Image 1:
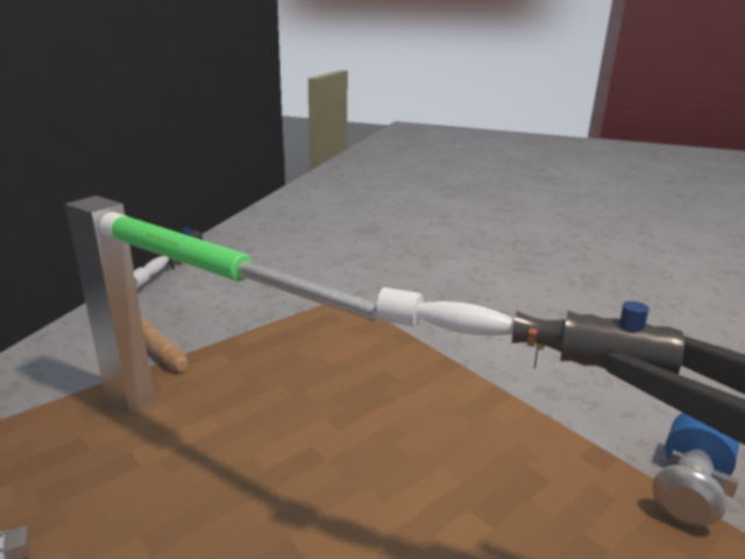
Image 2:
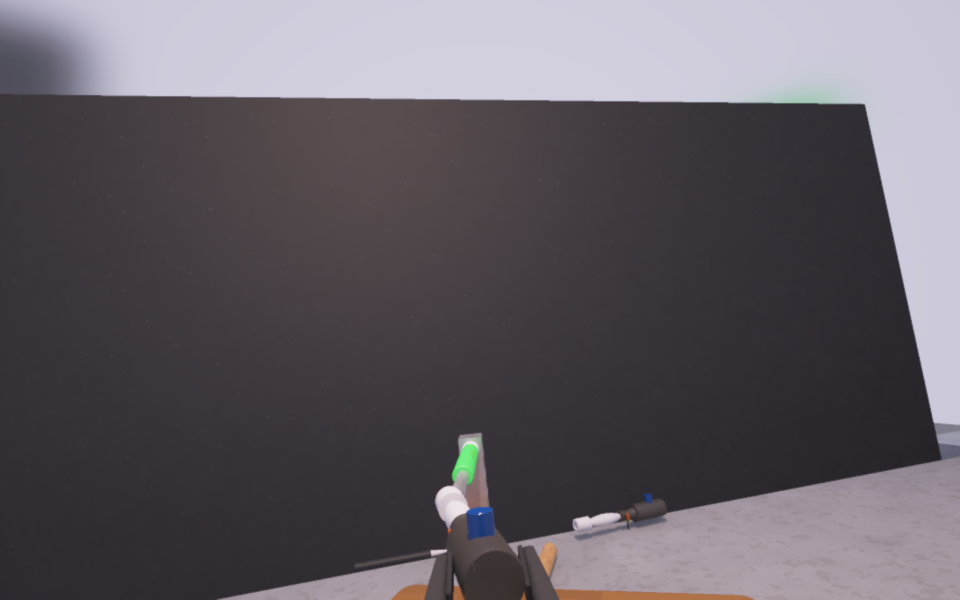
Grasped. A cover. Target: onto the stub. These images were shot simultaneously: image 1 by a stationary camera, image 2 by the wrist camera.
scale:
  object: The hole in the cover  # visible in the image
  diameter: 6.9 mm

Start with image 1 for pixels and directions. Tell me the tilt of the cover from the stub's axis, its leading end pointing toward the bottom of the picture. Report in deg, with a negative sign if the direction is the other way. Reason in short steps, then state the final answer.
Leading end at [381, 303]
50 mm back along its center line: [530, 330]
If it were straight, that would be at [522, 349]
The difference has a component of 21.8 px toward the top of the picture
At about 3.25 px/mm, that's 21.8 / 3.25 = 6.7 mm
Its back end leans asin(6.7 / 50) = 8° that way, so its leading end points toward the bottom of the picture
Final answer: 8

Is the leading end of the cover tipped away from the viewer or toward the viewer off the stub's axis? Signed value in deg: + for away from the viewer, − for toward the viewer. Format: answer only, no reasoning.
-10

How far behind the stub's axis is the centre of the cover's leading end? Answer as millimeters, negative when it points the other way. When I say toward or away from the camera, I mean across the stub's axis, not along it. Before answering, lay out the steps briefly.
Image 1: leading end at [381, 303], stub at [378, 313]
Image 2: leading end at [449, 500], stub at [453, 511]
Let g be the gap along the axis, d the offset away from image 1's camera, and s the offset downward in image 1
s ≈ -3.5 mm
In image 1 it looks 0.0 mm out along the axis: 0.89 g + 0.45 d = 0.0
In image 2 it looks -2.7 mm across the axis (right is positive): 0.98 d - 0.17 s = -2.7
Solving: g = 1.7 mm, d = -3.4 mm
Final answer: -3.4
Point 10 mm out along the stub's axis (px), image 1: [403, 321]
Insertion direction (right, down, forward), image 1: [-0.84, -0.25, 0.48]
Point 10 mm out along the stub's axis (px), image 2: [450, 518]
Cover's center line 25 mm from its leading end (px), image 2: [457, 515]
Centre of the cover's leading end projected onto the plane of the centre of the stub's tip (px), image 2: [449, 499]
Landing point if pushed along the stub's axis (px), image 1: [377, 302]

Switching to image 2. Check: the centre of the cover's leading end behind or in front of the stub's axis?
In front
